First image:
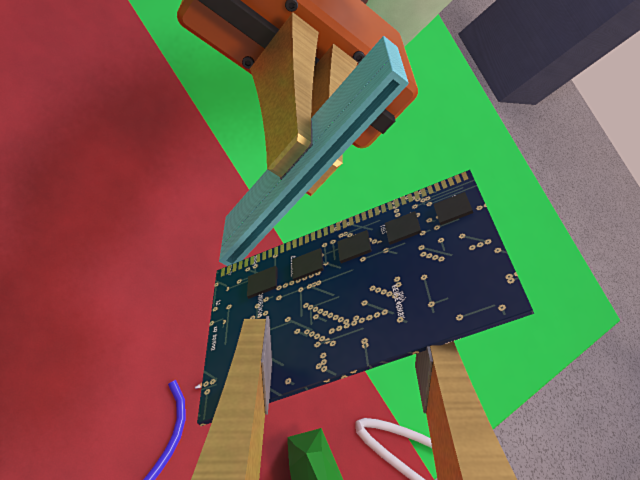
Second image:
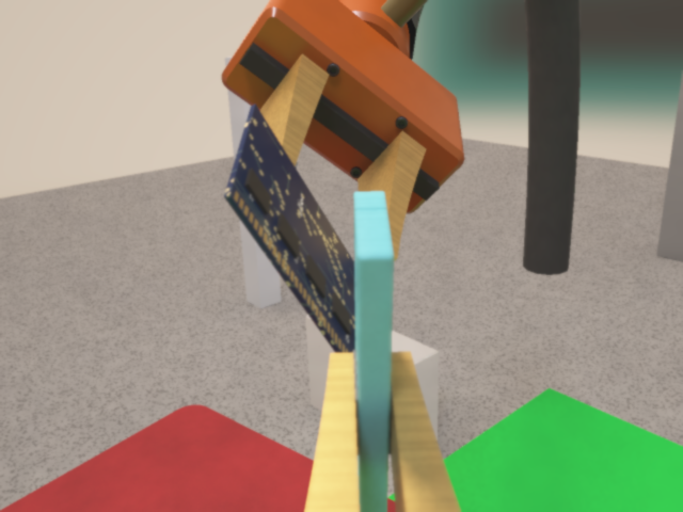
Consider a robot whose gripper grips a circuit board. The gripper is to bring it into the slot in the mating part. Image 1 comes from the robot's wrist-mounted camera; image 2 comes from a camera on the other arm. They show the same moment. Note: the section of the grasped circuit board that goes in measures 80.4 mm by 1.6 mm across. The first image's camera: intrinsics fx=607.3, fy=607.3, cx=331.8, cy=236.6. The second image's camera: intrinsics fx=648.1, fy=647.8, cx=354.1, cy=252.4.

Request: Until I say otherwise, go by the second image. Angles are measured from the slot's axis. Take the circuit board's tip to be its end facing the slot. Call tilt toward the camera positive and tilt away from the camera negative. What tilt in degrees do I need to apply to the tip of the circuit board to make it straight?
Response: +1.9°
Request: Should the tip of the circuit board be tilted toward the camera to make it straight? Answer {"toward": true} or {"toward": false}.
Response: {"toward": true}
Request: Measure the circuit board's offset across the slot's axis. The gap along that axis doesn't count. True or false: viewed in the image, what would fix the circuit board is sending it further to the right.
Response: True
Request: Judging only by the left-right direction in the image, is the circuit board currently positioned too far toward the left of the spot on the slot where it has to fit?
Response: Yes
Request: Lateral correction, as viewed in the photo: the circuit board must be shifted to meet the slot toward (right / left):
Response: Right
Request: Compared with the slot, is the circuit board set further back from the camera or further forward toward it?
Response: Further forward
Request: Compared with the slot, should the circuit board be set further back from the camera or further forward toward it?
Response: Further back
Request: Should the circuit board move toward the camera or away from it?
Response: away
